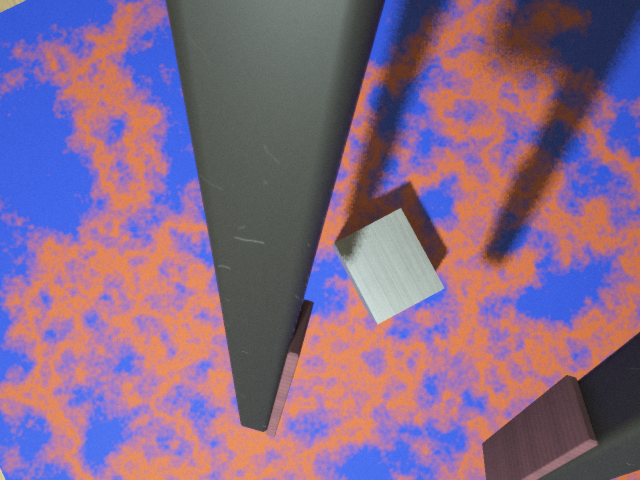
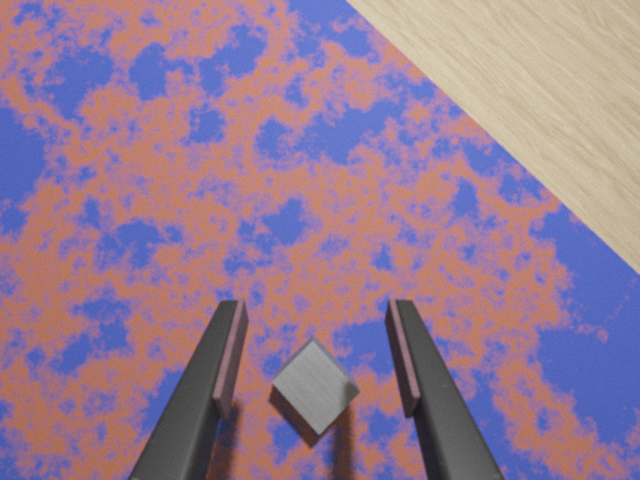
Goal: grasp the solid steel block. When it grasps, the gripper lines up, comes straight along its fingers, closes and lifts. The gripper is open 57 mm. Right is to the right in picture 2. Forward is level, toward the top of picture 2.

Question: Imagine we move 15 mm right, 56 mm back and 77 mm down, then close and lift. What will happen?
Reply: A finger hits the solid steel block on the way in.

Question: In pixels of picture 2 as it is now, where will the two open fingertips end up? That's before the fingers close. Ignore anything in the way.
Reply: (295, 392) and (386, 392)

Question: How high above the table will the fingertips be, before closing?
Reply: 16 mm

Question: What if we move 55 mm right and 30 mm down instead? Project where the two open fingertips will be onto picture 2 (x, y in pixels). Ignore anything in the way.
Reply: (368, 305) and (480, 305)

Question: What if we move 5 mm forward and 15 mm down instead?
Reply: (254, 295) and (378, 295)

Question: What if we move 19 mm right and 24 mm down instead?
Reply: (296, 306) and (413, 306)

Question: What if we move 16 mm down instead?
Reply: (254, 307) and (378, 307)
